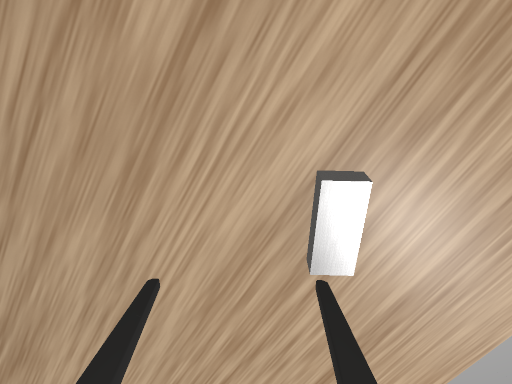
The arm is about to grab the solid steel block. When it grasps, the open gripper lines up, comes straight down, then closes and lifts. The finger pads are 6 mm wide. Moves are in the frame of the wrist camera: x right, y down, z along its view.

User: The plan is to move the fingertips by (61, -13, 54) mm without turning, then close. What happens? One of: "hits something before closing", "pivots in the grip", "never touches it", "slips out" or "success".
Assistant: never touches it

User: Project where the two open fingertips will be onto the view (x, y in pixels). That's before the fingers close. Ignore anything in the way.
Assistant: (286, 235) and (397, 236)

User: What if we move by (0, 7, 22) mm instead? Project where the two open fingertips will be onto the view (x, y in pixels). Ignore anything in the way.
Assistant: (173, 283) and (307, 284)
